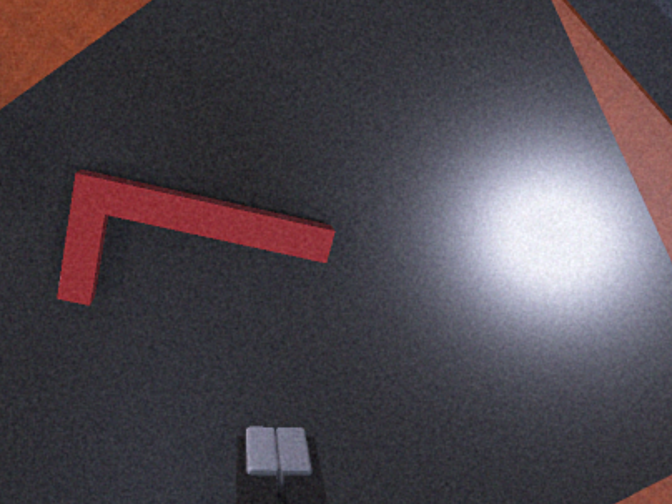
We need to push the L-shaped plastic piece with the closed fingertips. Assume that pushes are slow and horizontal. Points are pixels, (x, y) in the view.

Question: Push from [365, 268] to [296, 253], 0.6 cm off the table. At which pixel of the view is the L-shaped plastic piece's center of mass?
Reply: [171, 226]

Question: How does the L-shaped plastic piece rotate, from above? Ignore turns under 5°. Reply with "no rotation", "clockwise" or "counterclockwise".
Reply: no rotation
